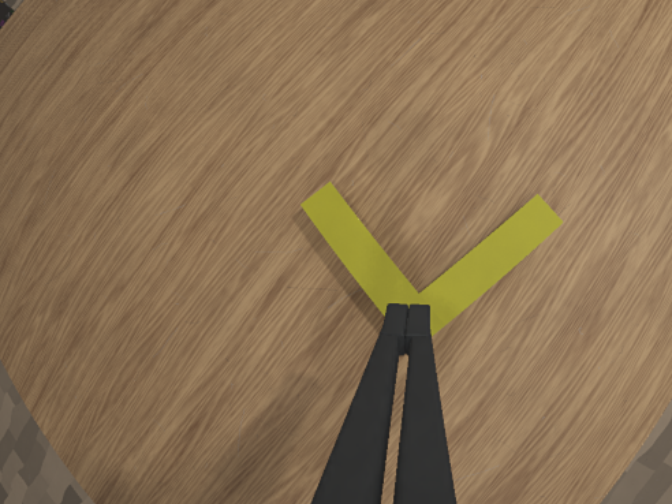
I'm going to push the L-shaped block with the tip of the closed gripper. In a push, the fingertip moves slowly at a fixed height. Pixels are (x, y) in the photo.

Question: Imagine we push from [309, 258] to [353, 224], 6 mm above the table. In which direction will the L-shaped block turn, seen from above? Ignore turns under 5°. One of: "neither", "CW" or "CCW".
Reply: CW
